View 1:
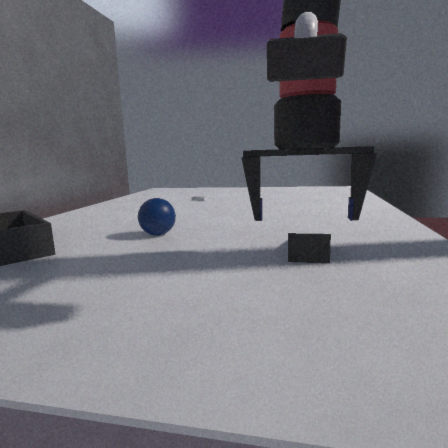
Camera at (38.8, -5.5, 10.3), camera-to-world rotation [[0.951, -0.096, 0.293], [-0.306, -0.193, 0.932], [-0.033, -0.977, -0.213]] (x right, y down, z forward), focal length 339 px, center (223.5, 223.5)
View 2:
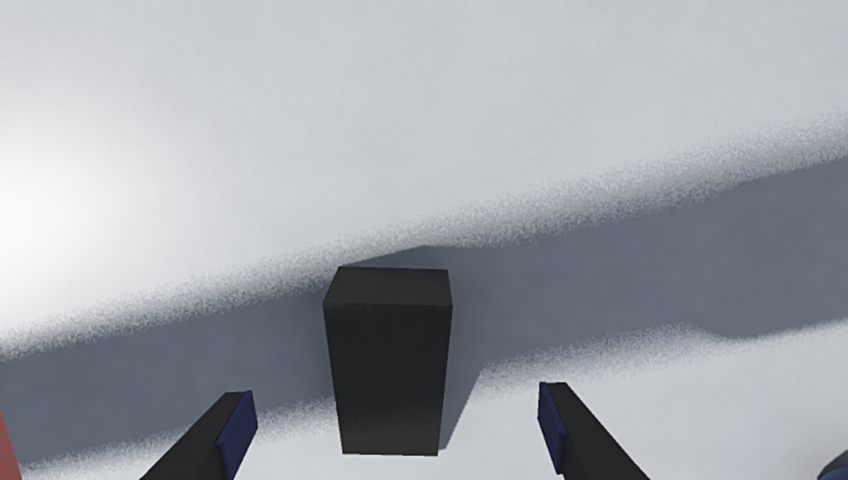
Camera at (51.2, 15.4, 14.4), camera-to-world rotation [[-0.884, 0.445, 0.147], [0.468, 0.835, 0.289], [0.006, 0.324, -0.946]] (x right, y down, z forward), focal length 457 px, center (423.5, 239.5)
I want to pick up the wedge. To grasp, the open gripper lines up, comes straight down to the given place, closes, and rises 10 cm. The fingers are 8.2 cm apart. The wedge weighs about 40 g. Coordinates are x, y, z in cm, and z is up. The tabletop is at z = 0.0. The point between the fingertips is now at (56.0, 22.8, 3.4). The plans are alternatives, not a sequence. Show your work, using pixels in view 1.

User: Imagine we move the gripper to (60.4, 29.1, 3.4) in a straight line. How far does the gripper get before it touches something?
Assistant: Path of the gripper's tip: (304, 219) to (309, 206)
Height above the table: 3.4 cm to 3.4 cm
Nothing is in the way.
Answer: All the way

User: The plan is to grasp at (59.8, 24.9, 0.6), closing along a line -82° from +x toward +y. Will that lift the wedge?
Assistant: Open fingertips: (301, 230) and (355, 247)
Their height above the table: 0.6 cm
Way in: clear.
The fingers overlap it by 0.3 cm from their tips.
They meet a corner or a slope.
That's too steep for friction to hold.
Answer: No

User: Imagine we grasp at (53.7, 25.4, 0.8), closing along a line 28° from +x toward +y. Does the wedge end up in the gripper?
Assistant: Open fingertips: (245, 251) and (293, 234)
Their height above the table: 0.8 cm
Way in: clear.
The fingers overlap it by 0.2 cm from their tips.
They meet a corner or a slope.
That's too steep for friction to hold.
Answer: No.

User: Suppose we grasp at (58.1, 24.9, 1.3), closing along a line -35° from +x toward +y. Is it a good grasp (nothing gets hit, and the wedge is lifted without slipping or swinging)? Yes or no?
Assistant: Open fingertips: (273, 231) and (353, 235)
Their height above the table: 1.3 cm
Way in: clear.
Between the pads: nothing. They close 0.2 cm short of it.
Answer: No

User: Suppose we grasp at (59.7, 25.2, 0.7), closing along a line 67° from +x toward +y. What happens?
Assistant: Open fingertips: (331, 248) and (316, 228)
Their height above the table: 0.7 cm
Way in: a finger hits the wedge at (327, 235).
Answer: A finger hits the wedge on the way in.
